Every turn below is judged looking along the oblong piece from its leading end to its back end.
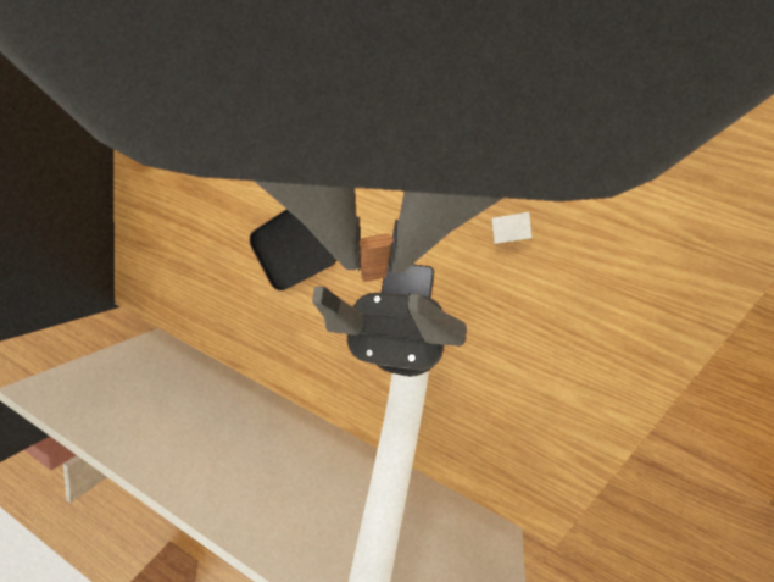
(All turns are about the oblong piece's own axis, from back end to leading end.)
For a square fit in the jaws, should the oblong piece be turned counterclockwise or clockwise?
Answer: Counterclockwise
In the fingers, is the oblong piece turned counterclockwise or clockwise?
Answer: Clockwise
